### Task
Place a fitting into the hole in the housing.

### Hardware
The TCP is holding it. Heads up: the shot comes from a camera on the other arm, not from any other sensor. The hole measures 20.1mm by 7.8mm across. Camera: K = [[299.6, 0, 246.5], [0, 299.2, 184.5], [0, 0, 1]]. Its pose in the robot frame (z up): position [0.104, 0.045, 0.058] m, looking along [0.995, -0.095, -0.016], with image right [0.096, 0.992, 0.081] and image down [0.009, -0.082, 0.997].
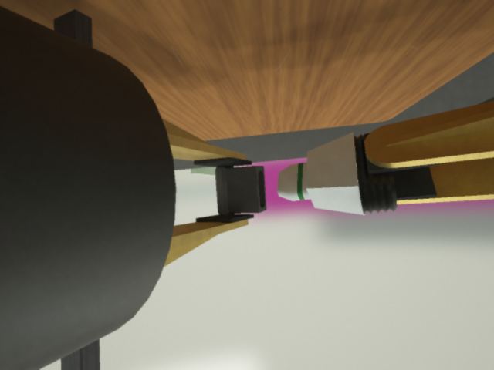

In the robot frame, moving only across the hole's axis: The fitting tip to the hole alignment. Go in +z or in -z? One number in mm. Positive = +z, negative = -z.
2.0

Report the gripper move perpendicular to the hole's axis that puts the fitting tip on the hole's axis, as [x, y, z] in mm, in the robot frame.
[0.1, 0.0, 2.0]

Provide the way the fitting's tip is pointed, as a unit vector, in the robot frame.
[0.31, -0.95, 0.05]

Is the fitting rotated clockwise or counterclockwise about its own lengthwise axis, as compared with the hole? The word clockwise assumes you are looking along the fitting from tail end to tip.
Clockwise

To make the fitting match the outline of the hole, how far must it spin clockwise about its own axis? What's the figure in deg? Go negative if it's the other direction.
-38.1

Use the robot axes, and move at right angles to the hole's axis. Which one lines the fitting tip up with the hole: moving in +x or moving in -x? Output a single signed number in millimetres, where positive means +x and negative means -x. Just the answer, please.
0.1

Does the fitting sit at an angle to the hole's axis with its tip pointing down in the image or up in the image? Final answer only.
Down

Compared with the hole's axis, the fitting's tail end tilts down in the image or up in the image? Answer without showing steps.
Up

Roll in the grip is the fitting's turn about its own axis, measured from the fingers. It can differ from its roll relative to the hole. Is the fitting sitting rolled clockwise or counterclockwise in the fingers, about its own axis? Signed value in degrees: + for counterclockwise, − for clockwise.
0.0

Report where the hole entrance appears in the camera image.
(261, 188)

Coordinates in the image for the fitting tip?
(279, 183)

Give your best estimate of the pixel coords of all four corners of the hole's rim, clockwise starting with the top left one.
(257, 169), (263, 169), (265, 206), (260, 208)

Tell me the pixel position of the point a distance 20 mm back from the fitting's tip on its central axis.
(318, 178)

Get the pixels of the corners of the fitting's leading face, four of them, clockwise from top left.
(278, 170), (281, 176), (280, 197), (276, 192)

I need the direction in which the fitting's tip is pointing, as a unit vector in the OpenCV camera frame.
[-0.91, 0.13, 0.40]

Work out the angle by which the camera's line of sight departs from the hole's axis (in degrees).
69.3°

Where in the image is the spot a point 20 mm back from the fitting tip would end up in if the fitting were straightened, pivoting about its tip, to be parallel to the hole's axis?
(319, 182)

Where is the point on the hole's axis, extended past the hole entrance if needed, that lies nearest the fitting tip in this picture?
(279, 187)

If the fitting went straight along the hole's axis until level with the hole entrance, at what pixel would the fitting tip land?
(261, 184)
